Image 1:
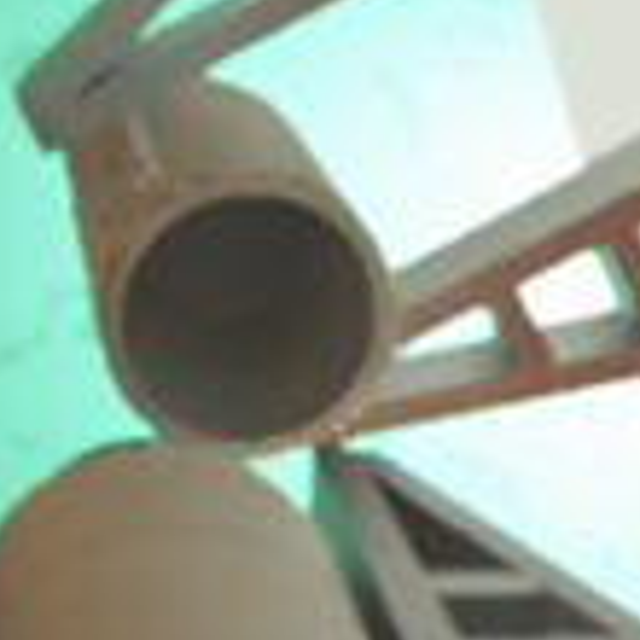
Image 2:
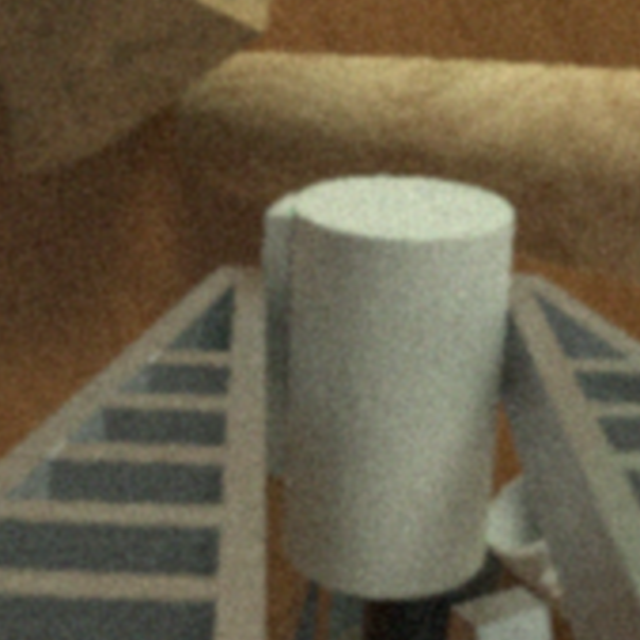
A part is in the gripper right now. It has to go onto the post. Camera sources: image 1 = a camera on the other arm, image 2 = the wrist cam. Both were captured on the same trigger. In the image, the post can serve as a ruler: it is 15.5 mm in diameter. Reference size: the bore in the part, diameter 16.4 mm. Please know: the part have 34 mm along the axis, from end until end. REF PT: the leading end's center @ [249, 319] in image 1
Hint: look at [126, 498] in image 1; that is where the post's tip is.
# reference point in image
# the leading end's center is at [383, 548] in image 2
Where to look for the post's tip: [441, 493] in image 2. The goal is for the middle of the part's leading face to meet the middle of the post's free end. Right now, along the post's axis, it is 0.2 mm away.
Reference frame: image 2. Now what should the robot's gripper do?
Shift the part 5.3 mm to the right and 13.2 mm further from the camera. Then push it straight on.
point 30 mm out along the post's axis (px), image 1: [98, 365]
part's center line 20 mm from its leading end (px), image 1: [215, 244]
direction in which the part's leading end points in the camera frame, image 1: [0.00, 0.26, -0.97]
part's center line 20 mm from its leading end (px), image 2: [395, 356]
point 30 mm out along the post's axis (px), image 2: [461, 215]
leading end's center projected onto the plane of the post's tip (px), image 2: [383, 550]
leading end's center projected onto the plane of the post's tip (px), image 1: [249, 320]
